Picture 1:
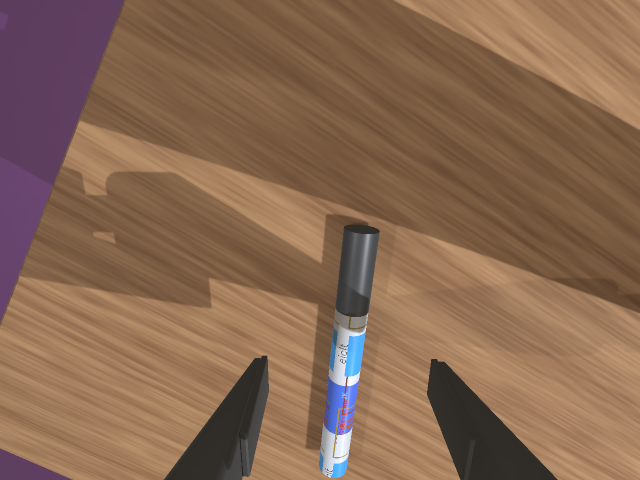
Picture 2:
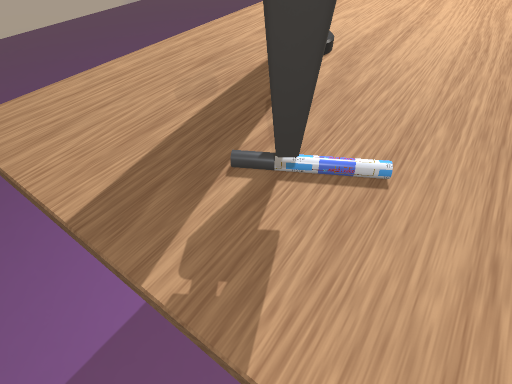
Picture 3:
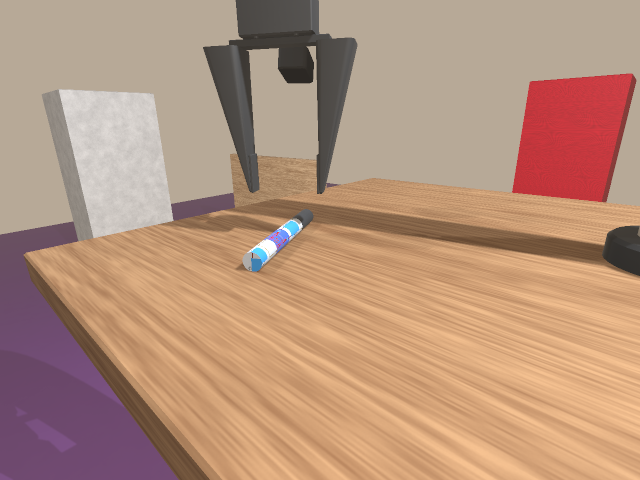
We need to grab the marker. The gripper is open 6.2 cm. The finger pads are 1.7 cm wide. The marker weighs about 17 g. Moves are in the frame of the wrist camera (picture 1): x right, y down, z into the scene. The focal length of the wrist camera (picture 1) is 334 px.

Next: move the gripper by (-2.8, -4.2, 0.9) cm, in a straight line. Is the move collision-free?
Yes.

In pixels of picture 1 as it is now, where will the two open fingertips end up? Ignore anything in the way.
(203, 264) and (352, 266)

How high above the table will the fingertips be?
2.4 cm

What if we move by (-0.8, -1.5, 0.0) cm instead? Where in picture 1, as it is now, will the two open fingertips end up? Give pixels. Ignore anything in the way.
(246, 334) and (406, 337)

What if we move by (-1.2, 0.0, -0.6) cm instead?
(233, 379) and (401, 383)

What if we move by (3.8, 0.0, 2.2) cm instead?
(359, 353) and (496, 356)

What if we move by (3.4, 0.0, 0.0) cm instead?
(355, 373) and (516, 376)

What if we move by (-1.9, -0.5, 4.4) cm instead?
(245, 329) and (364, 331)
